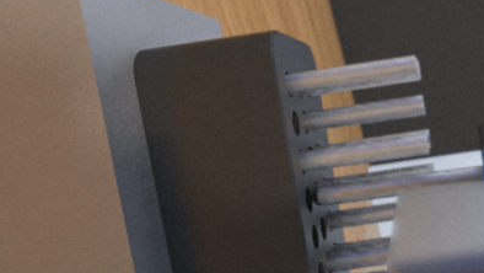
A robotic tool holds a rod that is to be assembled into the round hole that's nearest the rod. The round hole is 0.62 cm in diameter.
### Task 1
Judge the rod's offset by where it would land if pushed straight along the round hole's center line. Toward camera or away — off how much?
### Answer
3 mm away from the camera.
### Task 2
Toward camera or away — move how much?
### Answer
3 mm toward the camera.
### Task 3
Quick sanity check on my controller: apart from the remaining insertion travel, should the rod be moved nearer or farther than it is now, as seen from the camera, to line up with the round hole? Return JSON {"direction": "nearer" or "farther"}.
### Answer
{"direction": "nearer"}
